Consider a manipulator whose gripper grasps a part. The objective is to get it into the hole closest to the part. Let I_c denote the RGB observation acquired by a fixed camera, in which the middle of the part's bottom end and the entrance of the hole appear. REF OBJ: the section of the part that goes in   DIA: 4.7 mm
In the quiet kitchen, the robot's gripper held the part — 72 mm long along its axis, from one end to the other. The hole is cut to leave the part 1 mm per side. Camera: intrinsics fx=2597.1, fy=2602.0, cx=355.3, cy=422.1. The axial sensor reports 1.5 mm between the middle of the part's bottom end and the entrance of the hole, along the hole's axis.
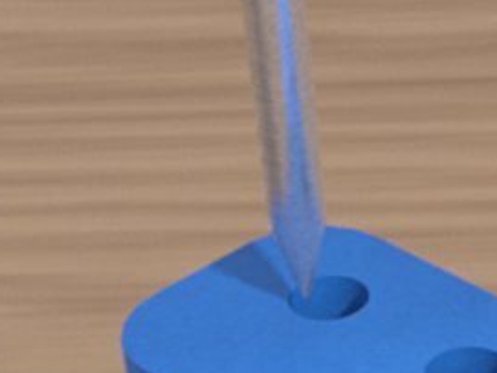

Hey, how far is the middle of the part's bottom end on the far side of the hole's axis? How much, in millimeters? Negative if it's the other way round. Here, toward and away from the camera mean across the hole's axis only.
-1.6

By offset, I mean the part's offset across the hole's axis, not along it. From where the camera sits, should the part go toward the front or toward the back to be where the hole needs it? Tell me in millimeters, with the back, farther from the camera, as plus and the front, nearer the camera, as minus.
+1.6 mm

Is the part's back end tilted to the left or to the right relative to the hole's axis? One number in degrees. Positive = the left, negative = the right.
0

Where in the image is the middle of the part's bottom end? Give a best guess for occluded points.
(305, 295)

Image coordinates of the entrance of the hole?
(328, 297)

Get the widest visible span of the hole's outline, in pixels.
82 px

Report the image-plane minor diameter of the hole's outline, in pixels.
44 px

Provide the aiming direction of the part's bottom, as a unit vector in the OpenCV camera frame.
[0.08, 0.81, 0.58]

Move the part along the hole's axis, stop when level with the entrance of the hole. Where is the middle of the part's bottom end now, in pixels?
(307, 310)
